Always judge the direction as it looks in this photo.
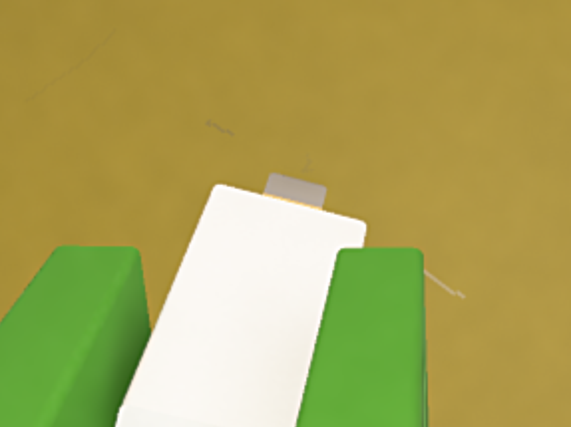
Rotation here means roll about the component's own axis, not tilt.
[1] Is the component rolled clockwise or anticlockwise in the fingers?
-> Clockwise
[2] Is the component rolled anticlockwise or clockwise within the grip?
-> Clockwise
